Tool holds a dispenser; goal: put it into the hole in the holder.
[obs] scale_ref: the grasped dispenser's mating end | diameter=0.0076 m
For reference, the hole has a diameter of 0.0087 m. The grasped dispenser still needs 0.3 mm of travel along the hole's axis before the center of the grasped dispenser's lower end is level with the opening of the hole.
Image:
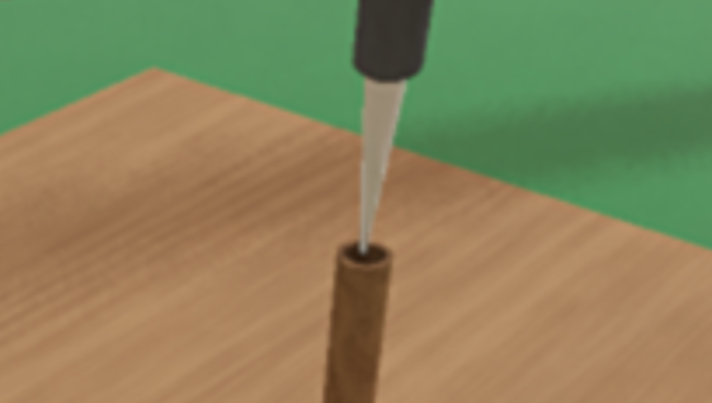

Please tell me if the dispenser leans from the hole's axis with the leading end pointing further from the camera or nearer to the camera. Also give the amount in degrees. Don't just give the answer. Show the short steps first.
If it were straight, the dispenser would be seen about 60° from end-on
It's seen about 47° from end-on
Its back end leans 60 - 47 = 13° nearer to the camera, so its leading end points further from the camera
Final answer: further, 13°

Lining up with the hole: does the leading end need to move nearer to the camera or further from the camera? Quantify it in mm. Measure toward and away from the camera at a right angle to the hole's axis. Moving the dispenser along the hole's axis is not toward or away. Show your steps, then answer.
Leading end at x=363, y=249, hole at x=364, y=254
Gap along the axis ≈ 0.3 mm
Pushed straight in, it lands at x=363, y=250
Its miss has a component of 3.4 px further from the camera
Scale that way ≈ 2.47 px/mm
Offset = 3.4 / 2.47 = 1.4 mm
Final answer: nearer, 1.4 mm

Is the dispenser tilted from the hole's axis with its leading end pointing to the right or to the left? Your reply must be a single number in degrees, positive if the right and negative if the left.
-1

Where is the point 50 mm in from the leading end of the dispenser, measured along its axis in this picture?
x=390, y=38

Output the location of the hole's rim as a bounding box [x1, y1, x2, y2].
[342, 243, 386, 265]

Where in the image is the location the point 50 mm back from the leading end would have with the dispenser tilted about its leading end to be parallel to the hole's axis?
x=388, y=9

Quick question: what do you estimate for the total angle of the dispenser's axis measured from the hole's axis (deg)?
13°
